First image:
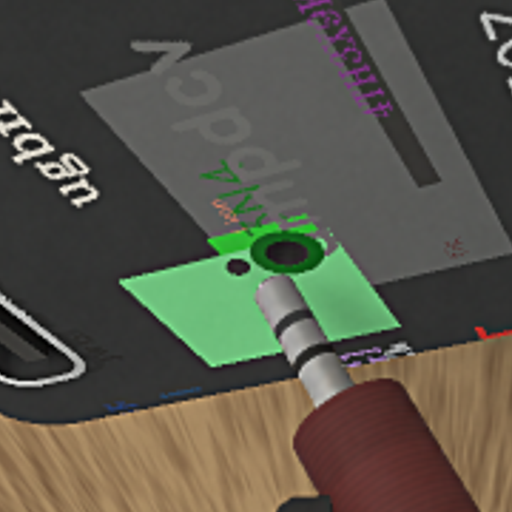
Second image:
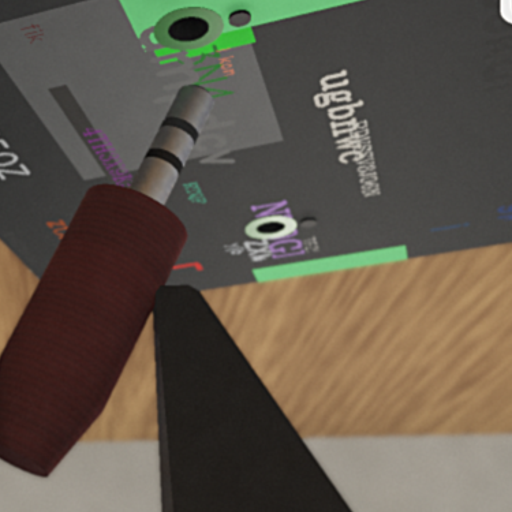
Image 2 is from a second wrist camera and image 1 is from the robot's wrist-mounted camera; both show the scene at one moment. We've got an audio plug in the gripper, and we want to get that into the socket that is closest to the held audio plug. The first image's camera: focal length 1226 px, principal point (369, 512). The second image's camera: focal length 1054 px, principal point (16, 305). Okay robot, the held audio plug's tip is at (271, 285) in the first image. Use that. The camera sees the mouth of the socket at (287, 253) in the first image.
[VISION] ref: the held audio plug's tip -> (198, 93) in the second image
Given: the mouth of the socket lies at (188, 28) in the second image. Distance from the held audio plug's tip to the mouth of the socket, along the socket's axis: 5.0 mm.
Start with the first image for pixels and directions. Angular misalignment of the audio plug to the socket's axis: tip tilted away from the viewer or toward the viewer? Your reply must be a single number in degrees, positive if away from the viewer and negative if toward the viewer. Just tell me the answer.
5

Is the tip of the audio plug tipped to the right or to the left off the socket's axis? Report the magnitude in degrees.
Left, 27°

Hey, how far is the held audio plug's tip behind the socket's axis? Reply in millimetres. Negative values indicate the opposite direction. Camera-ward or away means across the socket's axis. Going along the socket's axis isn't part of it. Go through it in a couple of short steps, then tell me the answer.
The first image: tip at (271, 285), socket at (287, 253)
The second image: tip at (198, 93), socket at (188, 28)
Let g be the gap along the axis, d the offset away from the first image's camera, and s the offset to the right in the first image
s ≈ -1.3 mm
In the first image it looks 2.6 mm out along the axis: 0.83 g + 0.56 d = 2.6
In the second image it looks 5.8 mm out along the axis: 0.81 g - 0.57 d - 0.16 s = 5.8
Solving: g = 5.0 mm, d = -2.7 mm
Answer: -2.7
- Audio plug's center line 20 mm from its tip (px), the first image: (386, 482)
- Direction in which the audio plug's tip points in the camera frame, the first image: [-0.46, -0.81, 0.37]
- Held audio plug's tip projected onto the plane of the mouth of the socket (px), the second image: (194, 47)
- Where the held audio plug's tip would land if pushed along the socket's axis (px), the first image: (272, 233)

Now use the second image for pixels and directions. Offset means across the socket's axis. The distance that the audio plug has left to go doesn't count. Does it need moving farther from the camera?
No.

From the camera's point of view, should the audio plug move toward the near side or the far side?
Toward the near side.
